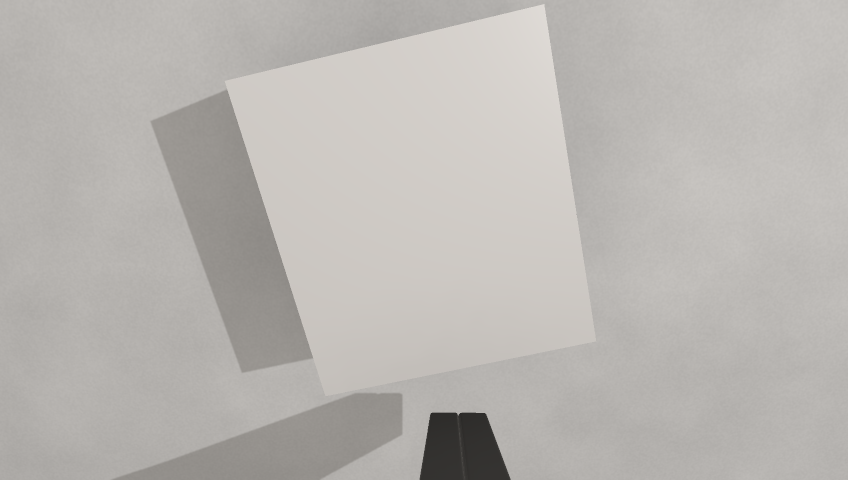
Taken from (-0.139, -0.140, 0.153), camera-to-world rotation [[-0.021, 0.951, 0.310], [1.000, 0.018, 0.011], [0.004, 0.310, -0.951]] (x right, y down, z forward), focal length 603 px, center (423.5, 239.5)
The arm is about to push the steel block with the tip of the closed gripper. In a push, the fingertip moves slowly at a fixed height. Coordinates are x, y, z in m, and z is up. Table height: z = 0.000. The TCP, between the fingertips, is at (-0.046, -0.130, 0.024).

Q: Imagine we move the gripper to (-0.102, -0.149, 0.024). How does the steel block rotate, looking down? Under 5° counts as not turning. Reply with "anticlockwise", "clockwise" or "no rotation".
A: clockwise

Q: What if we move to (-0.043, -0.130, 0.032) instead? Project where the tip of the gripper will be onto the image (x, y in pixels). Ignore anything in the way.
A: (458, 464)

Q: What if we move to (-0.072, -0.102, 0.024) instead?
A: (575, 342)
